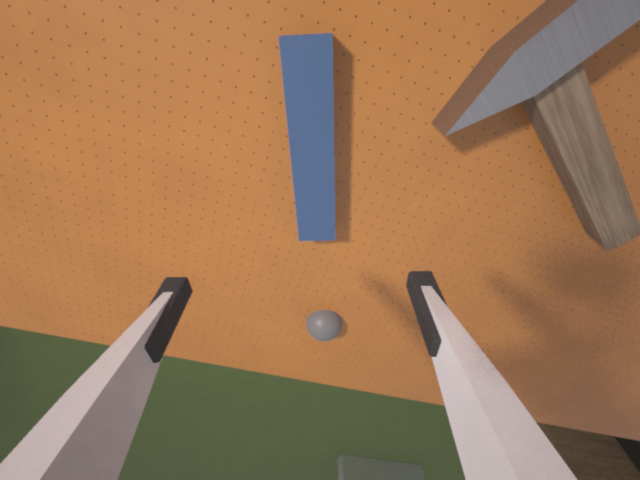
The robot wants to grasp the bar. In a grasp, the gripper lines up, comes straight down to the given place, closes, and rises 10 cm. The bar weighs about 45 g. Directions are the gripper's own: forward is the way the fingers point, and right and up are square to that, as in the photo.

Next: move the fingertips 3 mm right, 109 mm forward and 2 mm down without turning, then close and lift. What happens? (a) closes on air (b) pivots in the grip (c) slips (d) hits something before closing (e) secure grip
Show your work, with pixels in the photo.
Open fingertips: (250, 172) and (371, 168)
Their height above the table: 4 mm
Way in: clear.
The fingers overlap it by 11 mm from their tips.
Width at the pads: 26 mm
Once gripped, the pads press on it head-on.
Weight: about 45 g
Center of mass: (312, 153), 13 mm horizontally from the middle of where it's gripped
The pads can hold that.
Answer: e

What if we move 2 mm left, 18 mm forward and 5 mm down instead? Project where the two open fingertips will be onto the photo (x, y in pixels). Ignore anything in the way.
(204, 263) and (391, 258)

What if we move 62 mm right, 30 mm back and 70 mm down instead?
(357, 447) and (548, 444)

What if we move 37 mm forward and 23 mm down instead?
(227, 266) and (383, 262)

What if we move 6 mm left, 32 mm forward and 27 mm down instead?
(215, 279) and (373, 275)

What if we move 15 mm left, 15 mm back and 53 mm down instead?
(178, 396) and (363, 392)

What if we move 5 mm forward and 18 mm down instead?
(207, 306) and (397, 302)

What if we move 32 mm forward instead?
(214, 235) and (390, 231)
